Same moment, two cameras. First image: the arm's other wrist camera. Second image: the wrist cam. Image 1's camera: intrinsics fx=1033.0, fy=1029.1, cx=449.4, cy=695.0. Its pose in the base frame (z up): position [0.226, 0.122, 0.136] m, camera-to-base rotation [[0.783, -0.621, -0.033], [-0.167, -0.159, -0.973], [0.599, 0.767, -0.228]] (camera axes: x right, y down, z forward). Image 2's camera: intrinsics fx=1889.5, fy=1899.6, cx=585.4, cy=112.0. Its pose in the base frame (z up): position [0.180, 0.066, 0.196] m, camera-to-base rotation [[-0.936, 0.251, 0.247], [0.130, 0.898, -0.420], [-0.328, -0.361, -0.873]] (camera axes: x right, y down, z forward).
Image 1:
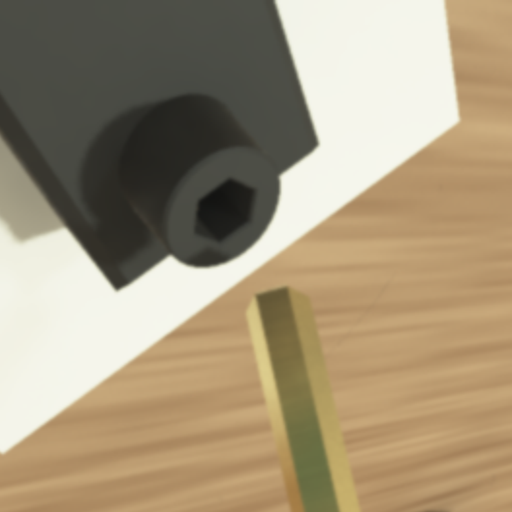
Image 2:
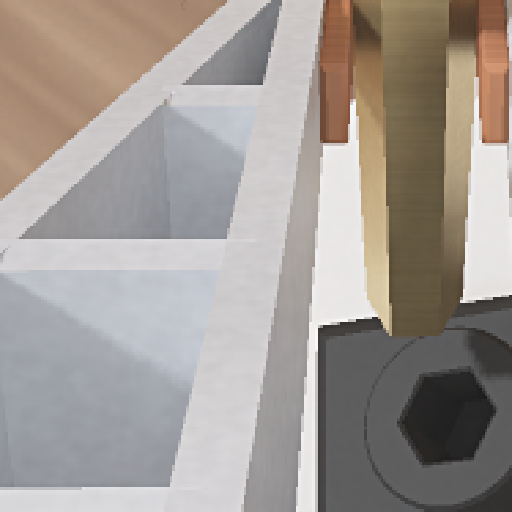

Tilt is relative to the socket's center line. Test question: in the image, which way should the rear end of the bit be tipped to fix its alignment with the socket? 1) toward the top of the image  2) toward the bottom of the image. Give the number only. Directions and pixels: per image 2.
2
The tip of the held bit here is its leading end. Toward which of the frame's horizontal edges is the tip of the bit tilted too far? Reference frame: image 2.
Toward the bottom edge
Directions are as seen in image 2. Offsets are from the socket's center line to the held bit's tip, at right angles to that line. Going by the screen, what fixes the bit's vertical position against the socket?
Bring it lower
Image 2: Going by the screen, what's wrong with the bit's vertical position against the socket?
It's high
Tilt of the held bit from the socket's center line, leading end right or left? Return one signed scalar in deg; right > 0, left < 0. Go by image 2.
-23.6
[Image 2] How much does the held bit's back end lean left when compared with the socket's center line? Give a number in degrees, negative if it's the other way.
-23.6
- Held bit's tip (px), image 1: (277, 301)
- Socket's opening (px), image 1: (225, 212)
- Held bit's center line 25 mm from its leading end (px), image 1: (321, 496)
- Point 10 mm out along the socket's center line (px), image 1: (274, 272)
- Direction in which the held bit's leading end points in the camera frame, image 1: [-0.23, -0.96, 0.14]
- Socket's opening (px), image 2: (446, 416)
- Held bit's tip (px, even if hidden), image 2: (414, 299)
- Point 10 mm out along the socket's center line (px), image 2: (397, 388)
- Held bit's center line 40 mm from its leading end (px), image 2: (415, 50)
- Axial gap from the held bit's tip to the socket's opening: 7.5 mm
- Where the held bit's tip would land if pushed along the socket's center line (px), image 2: (450, 324)
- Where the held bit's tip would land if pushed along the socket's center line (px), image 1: (242, 259)
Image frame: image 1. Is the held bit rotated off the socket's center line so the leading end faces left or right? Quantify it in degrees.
Right, 24.5°
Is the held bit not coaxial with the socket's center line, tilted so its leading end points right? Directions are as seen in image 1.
Yes
